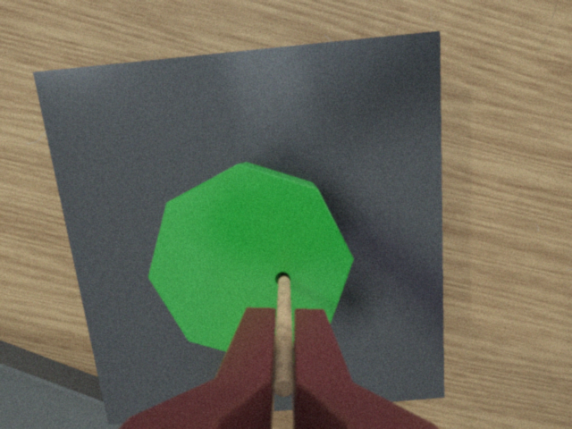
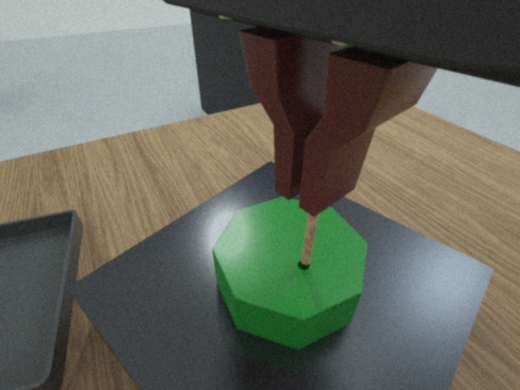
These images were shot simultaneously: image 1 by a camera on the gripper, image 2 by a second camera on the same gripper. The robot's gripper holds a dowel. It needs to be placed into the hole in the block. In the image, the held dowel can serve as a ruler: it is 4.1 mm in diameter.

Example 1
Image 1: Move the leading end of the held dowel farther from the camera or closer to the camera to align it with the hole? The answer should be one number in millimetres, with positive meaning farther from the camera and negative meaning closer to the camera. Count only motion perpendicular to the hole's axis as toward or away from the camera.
0
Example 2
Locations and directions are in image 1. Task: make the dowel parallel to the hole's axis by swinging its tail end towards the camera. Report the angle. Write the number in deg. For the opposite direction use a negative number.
0
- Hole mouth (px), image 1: [282, 279]
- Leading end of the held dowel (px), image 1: [284, 281]
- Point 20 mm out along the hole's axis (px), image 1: [281, 303]
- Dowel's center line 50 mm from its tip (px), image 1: [283, 371]
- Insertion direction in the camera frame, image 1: [0.00, -0.18, 0.98]
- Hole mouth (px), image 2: [303, 265]
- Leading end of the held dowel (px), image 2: [305, 261]
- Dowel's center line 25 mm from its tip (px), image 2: [312, 220]
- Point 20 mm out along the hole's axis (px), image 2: [308, 234]
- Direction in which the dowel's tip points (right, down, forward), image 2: [-0.01, 0.77, 0.63]
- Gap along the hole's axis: 3 mm
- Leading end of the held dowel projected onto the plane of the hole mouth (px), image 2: [304, 265]
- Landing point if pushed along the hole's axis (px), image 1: [284, 278]
